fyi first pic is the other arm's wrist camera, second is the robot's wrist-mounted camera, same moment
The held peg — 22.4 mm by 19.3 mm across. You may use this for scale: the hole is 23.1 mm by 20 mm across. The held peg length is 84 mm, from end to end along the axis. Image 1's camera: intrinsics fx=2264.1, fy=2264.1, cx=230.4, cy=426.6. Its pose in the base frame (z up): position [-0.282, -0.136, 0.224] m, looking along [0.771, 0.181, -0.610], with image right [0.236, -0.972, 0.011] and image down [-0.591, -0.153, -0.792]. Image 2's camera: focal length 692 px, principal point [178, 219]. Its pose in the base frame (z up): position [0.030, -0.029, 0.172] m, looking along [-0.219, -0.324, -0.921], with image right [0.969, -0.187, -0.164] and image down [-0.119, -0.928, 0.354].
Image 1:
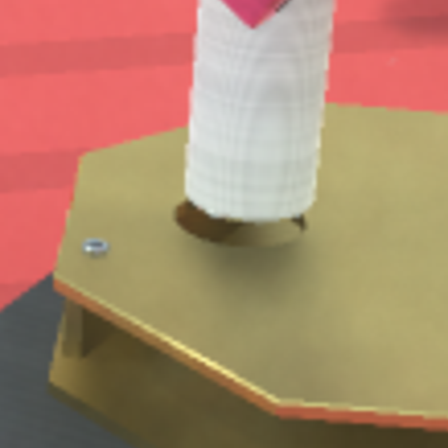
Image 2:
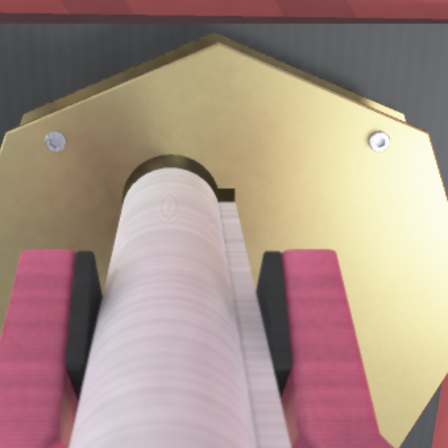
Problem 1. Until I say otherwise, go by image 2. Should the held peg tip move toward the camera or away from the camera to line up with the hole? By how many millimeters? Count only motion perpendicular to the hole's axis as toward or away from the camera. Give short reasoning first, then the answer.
Image 2: tip at [170, 212], hole at [170, 201]
Image 1: tip at [248, 198], hole at [240, 219]
Let g be the gap along the axis, d the offset away from image 2's camera, and s the offset to the right in image 2
s ≈ 0.1 mm
In image 2 it looks 2.3 mm out along the axis: 0.34 g + 0.94 d = 2.3
In image 1 it looks 3.2 mm out along the axis: 0.92 g - 0.16 d + 0.37 s = 3.2
Solving: g = 3.6 mm, d = 1.1 mm
So: Toward, 1.1 mm

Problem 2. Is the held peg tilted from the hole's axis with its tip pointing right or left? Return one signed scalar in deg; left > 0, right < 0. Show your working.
Tip at [170, 212]
50 mm back along its center line: [166, 345]
If it were straight, that would be at [166, 345]
The difference has a component of 0.0 px right
At about 7.55 px/mm, that's 0.0 / 7.55 = 0.0 mm
Its back end leans asin(0.0 / 50) = 0° that way
So: 0

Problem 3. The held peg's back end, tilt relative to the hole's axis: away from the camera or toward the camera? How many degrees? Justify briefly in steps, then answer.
If it were straight, the held peg would be seen about 21° from end-on
It's seen about 21° from end-on
Its back end leans 21 - 21 = 0°
So: 0°
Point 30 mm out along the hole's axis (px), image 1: [257, 27]
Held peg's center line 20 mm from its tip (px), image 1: [260, 71]
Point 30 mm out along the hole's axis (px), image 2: [168, 263]
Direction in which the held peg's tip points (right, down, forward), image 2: [0.00, -0.36, 0.93]
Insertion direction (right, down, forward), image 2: [0.00, -0.36, 0.93]
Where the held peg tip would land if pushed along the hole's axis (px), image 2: [171, 206]
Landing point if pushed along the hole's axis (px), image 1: [246, 221]
